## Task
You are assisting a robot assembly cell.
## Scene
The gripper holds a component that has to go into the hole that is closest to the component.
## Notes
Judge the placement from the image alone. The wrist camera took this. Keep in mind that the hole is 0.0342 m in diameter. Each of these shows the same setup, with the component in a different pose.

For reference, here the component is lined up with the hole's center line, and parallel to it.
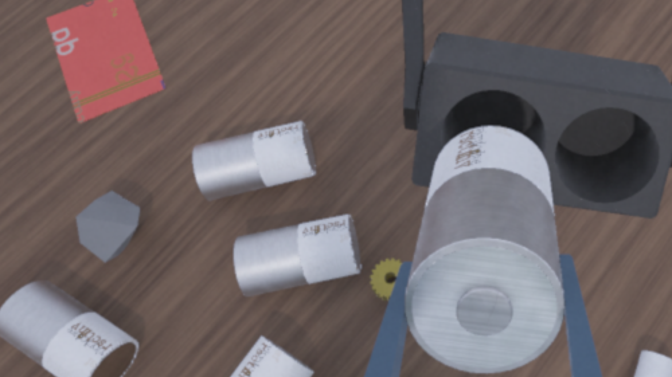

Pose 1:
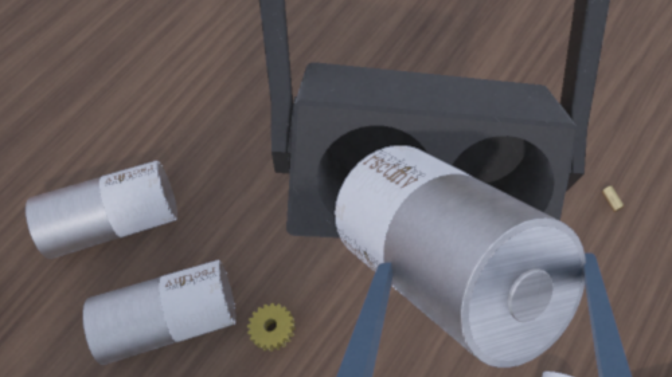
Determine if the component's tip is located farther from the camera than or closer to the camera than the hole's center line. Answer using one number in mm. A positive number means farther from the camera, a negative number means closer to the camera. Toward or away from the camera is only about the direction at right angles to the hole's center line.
-0.3

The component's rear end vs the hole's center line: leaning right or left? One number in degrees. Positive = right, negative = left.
26

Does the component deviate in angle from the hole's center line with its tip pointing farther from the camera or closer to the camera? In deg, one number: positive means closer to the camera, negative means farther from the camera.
-5

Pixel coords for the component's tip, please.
(391,203)

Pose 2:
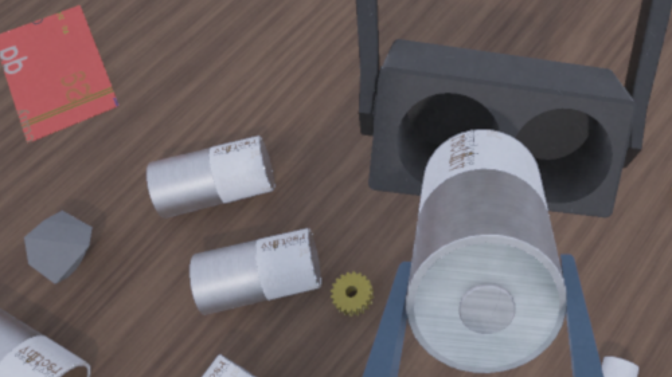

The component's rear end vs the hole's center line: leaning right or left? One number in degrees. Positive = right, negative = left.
0

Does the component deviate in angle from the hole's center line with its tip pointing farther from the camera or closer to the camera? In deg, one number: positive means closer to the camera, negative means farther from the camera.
0

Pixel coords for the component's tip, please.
(482,183)
